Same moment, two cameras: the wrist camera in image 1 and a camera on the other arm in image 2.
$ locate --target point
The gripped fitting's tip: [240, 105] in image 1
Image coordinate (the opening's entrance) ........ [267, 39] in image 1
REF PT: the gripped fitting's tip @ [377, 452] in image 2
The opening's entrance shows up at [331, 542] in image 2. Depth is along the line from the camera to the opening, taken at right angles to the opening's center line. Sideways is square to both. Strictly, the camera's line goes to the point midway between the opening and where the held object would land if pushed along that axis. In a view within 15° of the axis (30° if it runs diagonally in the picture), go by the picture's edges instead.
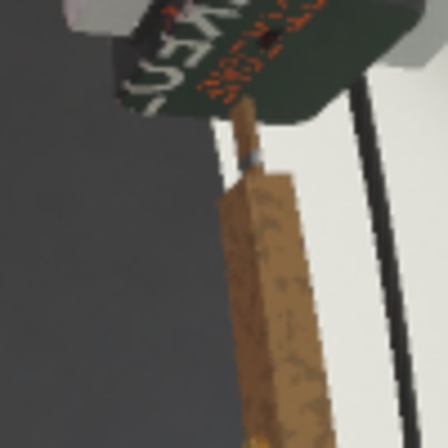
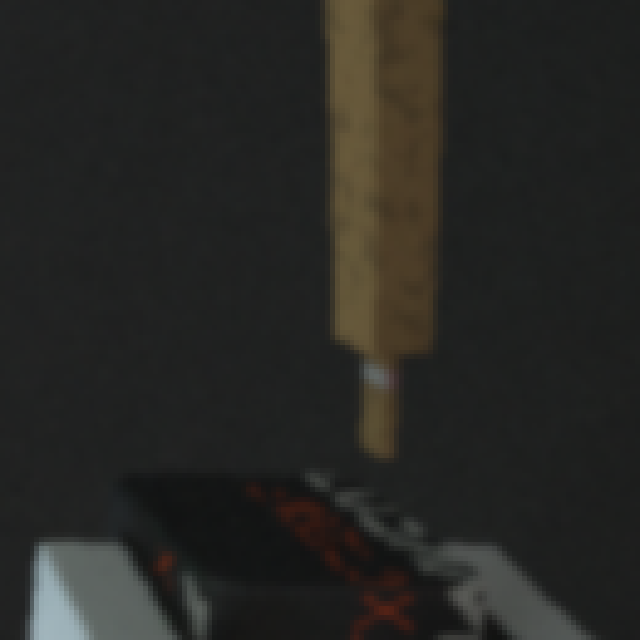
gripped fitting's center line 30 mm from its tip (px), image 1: [286, 414]
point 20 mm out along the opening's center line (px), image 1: [288, 234]
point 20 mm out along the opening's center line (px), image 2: [356, 283]
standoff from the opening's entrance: 7.0 mm
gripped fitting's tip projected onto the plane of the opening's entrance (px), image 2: [367, 539]
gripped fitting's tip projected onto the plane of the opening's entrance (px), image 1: [233, 38]
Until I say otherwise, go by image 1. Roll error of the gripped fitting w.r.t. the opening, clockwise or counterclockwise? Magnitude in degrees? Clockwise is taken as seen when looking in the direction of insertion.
Hard to tell from this view: probably between 24 degrees clockwise and 6 degrees counterclockwise. I'd look again from closer, or from another side.
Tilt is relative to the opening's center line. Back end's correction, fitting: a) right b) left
b
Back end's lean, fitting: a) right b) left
a
